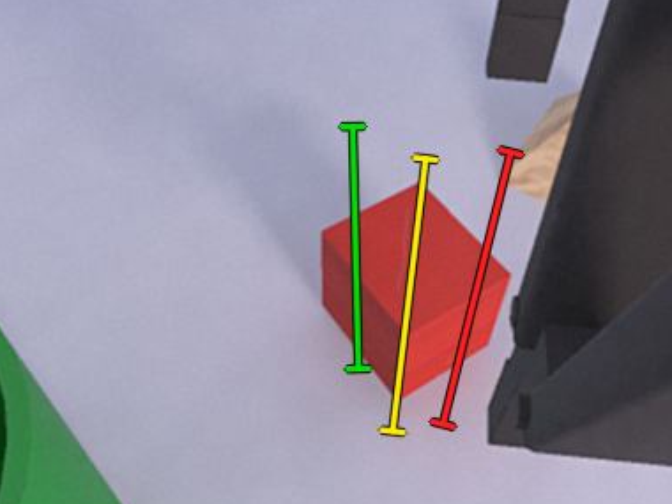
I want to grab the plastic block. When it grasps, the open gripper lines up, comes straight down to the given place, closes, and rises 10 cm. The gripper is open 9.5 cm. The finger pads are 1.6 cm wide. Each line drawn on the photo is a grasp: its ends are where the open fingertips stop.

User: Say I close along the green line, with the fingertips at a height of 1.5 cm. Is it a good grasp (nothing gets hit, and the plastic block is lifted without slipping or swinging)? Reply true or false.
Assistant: false
